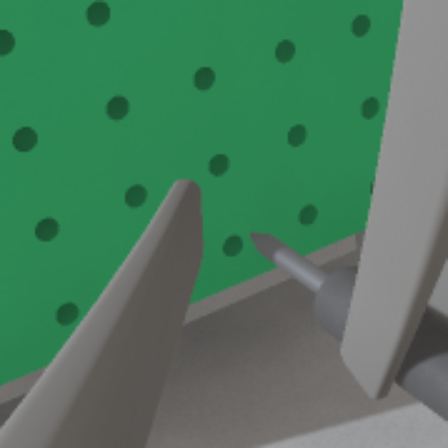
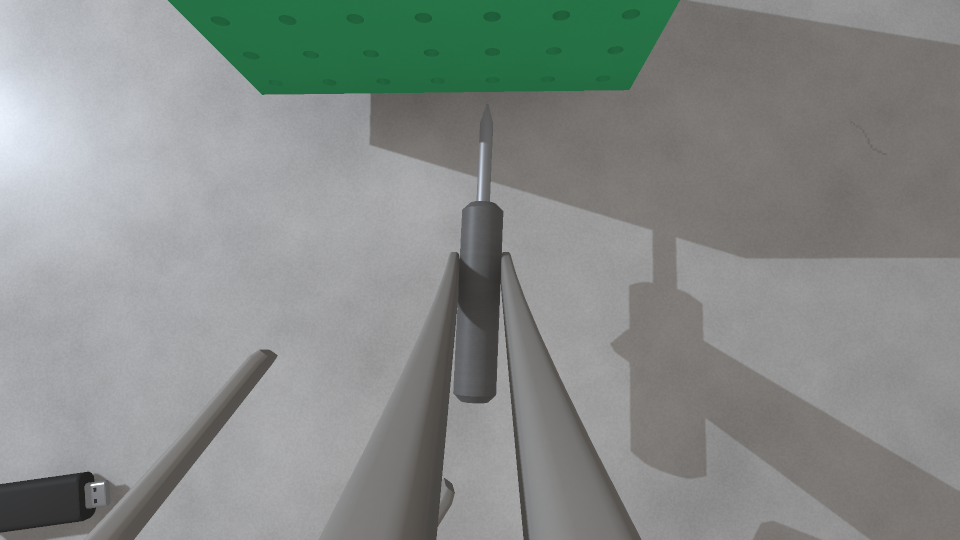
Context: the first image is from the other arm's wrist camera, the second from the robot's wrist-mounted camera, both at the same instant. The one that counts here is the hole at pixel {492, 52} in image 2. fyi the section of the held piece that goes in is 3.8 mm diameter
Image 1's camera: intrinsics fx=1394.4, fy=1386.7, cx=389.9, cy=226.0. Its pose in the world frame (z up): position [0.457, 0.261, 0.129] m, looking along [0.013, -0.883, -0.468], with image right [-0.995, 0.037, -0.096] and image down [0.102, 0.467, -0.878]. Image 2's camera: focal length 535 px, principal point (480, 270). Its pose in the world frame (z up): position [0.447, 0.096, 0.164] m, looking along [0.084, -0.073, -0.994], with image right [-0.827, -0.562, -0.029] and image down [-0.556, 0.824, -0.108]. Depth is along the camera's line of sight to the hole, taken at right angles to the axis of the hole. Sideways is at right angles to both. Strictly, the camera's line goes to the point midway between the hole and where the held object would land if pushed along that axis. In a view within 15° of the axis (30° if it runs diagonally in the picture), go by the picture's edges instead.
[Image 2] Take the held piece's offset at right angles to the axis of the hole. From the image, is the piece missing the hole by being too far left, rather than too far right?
Yes
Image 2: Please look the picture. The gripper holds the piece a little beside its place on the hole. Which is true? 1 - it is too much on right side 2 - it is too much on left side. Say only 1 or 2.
2
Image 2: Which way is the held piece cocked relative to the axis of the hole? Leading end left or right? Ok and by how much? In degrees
right, 2.5°
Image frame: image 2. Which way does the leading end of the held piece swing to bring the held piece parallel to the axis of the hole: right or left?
left
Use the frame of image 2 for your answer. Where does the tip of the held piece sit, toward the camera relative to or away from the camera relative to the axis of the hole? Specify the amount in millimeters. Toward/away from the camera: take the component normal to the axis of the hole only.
away, 9.4 mm
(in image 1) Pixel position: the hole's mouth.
(219, 165)
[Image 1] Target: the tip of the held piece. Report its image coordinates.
(250, 233)
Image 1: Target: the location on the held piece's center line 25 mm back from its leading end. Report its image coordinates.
(323, 284)
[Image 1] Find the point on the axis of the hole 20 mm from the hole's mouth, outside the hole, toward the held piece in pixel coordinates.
(278, 199)
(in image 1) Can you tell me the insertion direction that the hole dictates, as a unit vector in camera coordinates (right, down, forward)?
[-0.59, -0.33, 0.74]
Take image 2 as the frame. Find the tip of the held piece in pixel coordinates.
(487, 104)
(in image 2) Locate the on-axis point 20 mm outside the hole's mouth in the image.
(492, 122)
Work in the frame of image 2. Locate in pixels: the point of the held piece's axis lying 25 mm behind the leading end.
(483, 188)
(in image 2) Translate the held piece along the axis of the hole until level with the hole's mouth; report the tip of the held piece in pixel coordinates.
(487, 68)
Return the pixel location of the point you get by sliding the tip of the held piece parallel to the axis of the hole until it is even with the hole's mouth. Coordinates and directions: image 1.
(219, 213)
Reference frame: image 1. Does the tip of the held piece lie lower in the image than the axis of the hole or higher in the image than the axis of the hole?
lower
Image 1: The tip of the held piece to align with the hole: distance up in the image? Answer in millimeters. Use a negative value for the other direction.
+7.4
